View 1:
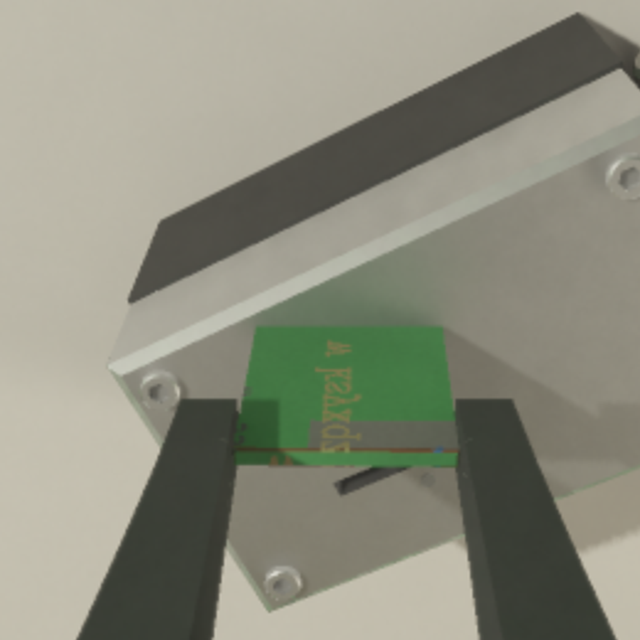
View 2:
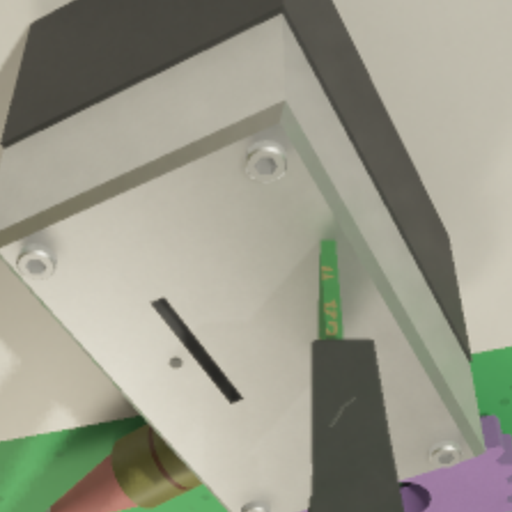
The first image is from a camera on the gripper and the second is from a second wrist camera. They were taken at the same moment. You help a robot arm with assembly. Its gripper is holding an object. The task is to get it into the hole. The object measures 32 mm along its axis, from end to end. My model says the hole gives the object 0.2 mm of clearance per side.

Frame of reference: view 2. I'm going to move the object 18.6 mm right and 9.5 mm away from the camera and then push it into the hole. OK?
No. That move goes the wrong way. Roll the object 26° counterclockwise, as seen from its back end. Shift the object 18.6 mm left and 9.5 mm away from the camera. Then push it straight in.
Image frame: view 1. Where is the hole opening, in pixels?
[416, 457]
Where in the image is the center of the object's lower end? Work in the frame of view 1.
[348, 333]
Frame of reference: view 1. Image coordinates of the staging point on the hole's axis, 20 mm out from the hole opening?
[423, 539]
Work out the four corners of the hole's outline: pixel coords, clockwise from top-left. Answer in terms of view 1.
[332, 483], [495, 415], [502, 430], [340, 496]
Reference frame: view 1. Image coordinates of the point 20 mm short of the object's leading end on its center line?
[347, 405]
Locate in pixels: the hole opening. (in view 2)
[199, 353]
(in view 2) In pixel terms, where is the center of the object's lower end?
[325, 305]
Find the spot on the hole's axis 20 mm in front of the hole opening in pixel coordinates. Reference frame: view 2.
[195, 456]
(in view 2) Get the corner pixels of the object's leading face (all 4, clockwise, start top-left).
[320, 239], [335, 239], [330, 364], [316, 365]
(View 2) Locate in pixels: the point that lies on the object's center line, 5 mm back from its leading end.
[327, 329]
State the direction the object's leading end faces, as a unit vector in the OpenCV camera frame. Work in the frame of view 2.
[0.00, -0.75, 0.66]
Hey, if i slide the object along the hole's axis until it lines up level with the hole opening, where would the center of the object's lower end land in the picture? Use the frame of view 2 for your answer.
[325, 304]
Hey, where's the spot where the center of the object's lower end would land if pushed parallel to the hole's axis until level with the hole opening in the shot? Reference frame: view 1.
[348, 332]
